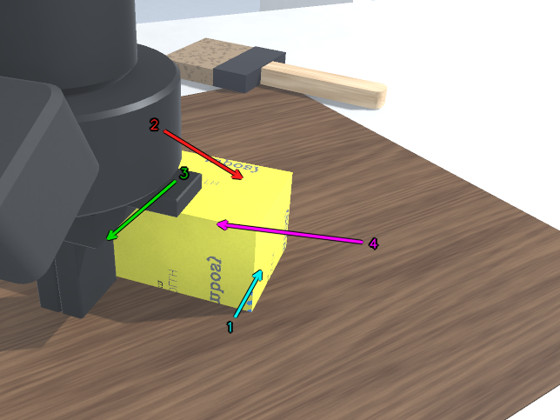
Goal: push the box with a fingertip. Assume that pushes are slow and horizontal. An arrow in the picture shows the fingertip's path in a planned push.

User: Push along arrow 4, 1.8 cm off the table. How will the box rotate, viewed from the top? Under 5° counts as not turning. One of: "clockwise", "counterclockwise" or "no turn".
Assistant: no turn
